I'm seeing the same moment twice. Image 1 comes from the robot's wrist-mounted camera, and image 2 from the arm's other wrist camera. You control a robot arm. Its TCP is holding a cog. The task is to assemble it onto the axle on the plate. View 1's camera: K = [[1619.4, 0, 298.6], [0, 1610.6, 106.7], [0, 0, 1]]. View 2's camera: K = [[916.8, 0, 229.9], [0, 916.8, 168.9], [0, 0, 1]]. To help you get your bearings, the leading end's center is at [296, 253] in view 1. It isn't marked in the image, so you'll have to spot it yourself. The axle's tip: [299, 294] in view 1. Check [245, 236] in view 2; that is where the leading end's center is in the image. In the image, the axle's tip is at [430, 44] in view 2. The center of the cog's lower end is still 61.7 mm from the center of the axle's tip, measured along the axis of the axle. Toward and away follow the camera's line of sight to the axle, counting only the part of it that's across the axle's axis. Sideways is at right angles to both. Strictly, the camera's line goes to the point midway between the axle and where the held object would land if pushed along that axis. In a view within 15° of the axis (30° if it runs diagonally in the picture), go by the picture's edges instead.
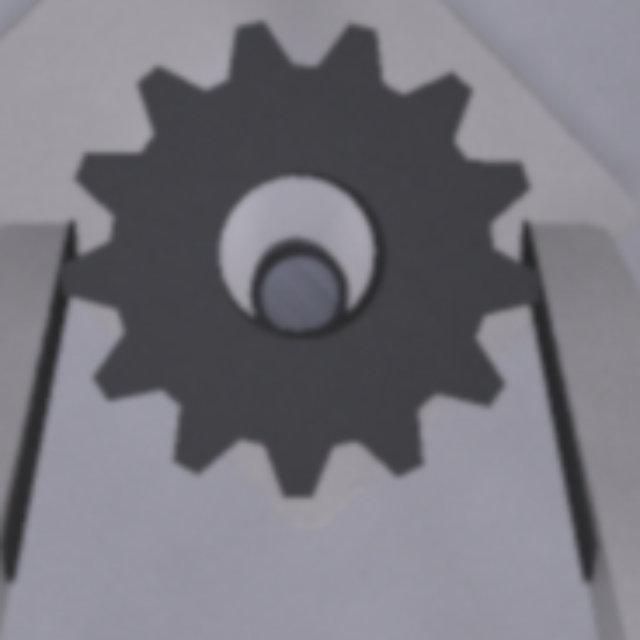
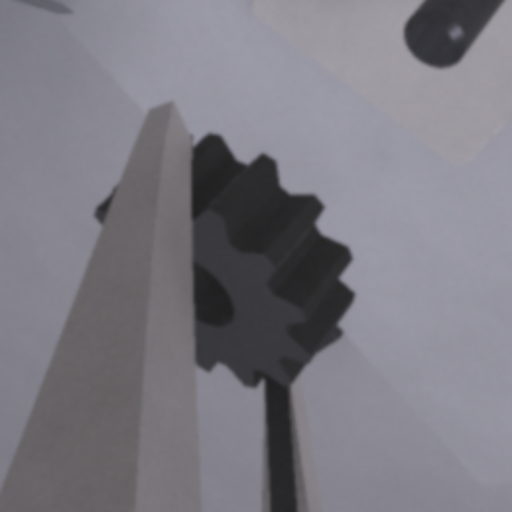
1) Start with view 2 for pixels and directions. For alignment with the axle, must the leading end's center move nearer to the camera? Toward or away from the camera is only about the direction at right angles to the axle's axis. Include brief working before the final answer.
Leading end at [245, 236], axle at [430, 44]
Gap along the axis ≈ 61.7 mm
Pushed straight on, it lands at [398, 51]
Its miss has a component of 25.2 px further from the camera
Scale that way ≈ 3.76 px/mm
Offset = 25.2 / 3.76 = 6.7 mm
Answer: Yes

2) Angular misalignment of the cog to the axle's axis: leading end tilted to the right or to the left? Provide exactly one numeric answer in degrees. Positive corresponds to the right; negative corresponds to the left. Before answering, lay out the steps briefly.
Leading end at [245, 236]
10 mm back along its center line: [211, 274]
If it were straight, that would be at [213, 275]
The difference has a component of 1.7 px to the left
At about 6.08 px/mm, that's 1.7 / 6.08 = 0.3 mm
Its rear end leans asin(0.3 / 10) = 2° that way, so its leading end points to the right
Answer: 2
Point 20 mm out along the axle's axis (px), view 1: [302, 304]
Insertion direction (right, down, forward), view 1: [-0.02, 0.05, 1.00]
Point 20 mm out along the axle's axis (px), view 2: [388, 97]
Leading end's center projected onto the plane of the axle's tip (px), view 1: [290, 237]

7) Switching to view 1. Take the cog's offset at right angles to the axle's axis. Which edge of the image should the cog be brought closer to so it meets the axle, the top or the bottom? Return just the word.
bottom

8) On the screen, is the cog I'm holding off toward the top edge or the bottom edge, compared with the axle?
top

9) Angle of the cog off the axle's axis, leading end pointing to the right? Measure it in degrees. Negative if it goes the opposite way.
-1
